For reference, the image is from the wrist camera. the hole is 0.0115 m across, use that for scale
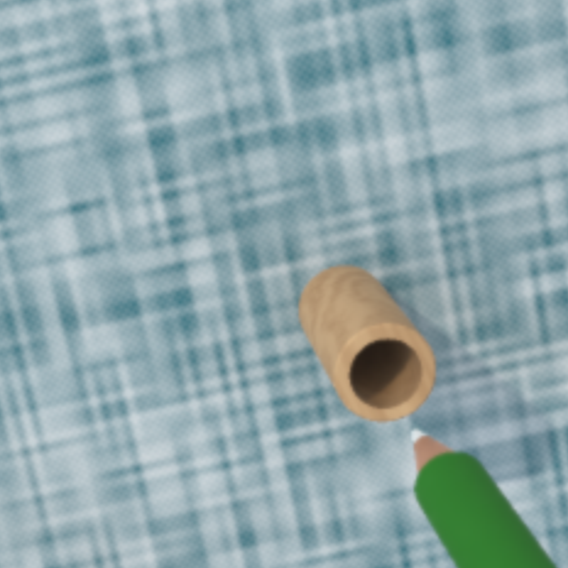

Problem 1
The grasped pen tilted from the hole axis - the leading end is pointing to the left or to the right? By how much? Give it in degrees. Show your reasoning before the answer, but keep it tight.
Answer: Leading end at [415, 432]
30 mm back along its center line: [474, 521]
If it were straight, that would be at [462, 505]
The difference has a component of 13.7 px to the right
At about 8.07 px/mm, that's 13.7 / 8.07 = 1.7 mm
Its rear end leans asin(1.7 / 30) = 3° that way, so its leading end points to the left
Answer: Left, 3 deg

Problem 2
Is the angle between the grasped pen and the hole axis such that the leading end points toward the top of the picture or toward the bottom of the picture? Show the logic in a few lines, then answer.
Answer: Leading end at [415, 432]
30 mm back along its center line: [474, 521]
If it were straight, that would be at [462, 505]
The difference has a component of 16.9 px toward the bottom of the picture
At about 7.62 px/mm, that's 16.9 / 7.62 = 2.2 mm
Its rear end leans asin(2.2 / 30) = 4° that way, so its leading end points toward the top of the picture
Answer: Up

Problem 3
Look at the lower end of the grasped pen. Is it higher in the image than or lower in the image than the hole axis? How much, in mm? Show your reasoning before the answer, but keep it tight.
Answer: Leading end at [415, 432], hole at [385, 373]
Gap along the axis ≈ 31.1 mm
Pushed straight in, it lands at [377, 373]
Its miss has a component of 0.1 px toward the top of the picture
Scale that way ≈ 6.15 px/mm
Offset = 0.1 / 6.15 = 0.0 mm
Answer: 0.0 mm
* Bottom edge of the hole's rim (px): [383, 408]
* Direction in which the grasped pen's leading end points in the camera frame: [-0.06, -0.37, 0.93]
